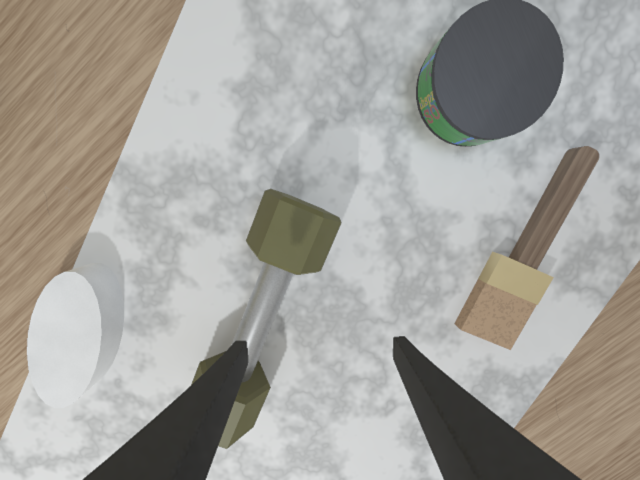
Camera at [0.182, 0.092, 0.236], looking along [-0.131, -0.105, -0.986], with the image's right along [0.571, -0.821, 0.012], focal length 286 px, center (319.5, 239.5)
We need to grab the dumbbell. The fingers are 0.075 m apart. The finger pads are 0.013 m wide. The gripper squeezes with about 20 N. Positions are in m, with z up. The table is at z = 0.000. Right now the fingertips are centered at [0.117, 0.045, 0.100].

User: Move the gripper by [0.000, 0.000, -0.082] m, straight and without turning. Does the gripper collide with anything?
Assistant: Yes

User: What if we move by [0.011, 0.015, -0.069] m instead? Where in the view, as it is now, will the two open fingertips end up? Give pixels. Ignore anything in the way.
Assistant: [260, 277] and [361, 275]

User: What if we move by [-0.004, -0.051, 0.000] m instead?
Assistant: [324, 406] and [463, 402]

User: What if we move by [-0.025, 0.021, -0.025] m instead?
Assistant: [205, 342] and [329, 339]

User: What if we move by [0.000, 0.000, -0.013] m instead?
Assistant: [253, 338] and [386, 335]
